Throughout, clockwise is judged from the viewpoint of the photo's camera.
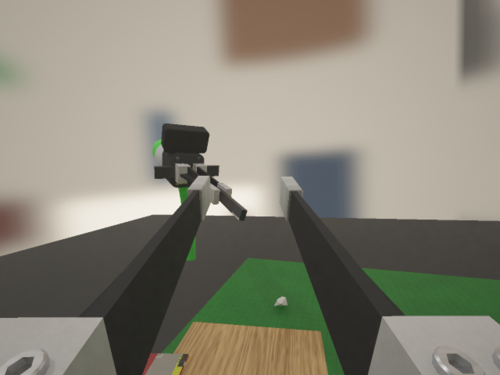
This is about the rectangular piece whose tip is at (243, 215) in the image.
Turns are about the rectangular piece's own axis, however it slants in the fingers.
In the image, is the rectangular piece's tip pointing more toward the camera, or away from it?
toward
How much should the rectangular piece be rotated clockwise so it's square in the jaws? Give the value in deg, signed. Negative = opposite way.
-15
